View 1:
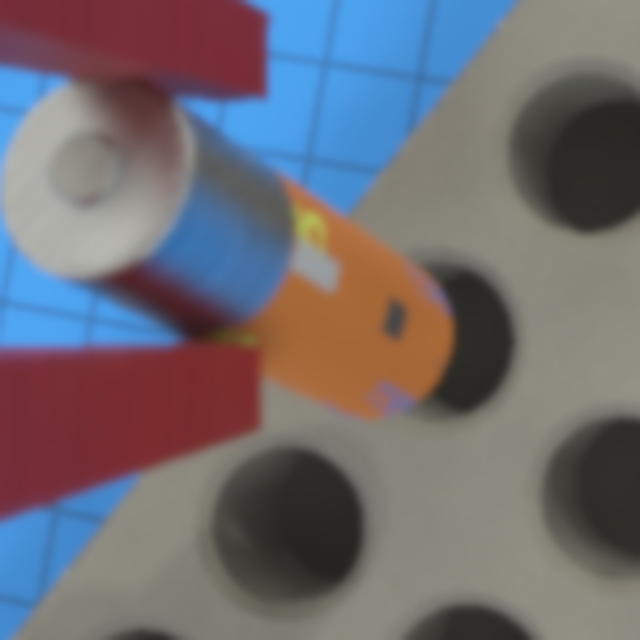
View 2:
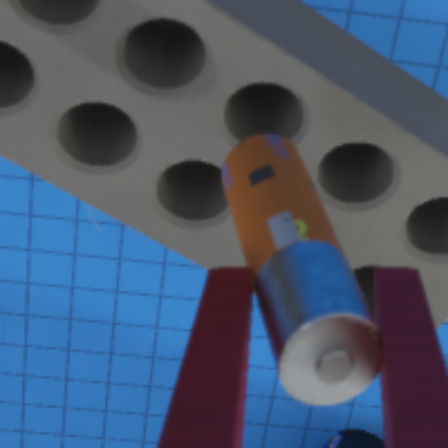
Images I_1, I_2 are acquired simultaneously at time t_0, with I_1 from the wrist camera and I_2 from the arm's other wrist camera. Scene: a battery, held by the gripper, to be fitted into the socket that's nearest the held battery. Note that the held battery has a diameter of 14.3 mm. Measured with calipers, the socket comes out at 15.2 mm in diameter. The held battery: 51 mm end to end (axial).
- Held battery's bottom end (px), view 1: (375, 339)
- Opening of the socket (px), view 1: (433, 341)
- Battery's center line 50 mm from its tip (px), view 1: (90, 172)
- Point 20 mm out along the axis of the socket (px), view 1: (380, 339)
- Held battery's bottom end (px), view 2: (261, 169)
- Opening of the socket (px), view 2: (263, 119)
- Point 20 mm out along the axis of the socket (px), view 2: (261, 188)
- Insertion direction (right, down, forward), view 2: [-0.03, -0.47, 0.88]
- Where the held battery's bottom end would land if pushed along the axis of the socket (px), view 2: (263, 113)
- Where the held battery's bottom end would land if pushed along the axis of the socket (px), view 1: (419, 340)

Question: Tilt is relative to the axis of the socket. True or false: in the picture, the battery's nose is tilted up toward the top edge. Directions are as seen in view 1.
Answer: False

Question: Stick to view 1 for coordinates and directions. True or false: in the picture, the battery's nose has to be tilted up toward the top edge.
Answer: True

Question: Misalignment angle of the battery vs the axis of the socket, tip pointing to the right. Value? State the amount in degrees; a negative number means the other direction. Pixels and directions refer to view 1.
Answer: 8

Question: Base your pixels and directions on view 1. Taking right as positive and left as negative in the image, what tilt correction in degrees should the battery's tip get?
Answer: -8°

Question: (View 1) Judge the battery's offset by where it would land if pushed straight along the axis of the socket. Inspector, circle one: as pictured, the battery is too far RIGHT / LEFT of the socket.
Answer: Left

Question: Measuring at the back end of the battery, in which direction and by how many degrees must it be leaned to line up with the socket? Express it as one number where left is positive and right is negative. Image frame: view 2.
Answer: +11°

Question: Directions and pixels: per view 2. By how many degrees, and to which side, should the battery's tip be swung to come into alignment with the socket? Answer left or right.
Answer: 11 degrees, right
